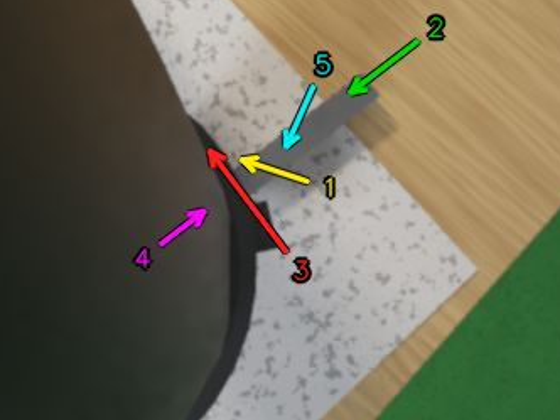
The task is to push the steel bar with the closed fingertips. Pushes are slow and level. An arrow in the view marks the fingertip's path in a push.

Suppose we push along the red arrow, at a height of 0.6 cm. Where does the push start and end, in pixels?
From (286, 251) to (210, 151)

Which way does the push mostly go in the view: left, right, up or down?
up

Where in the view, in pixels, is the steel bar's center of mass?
(284, 149)

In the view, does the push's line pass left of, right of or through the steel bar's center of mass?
Left of it

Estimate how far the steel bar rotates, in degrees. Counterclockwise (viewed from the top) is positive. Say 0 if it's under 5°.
-35
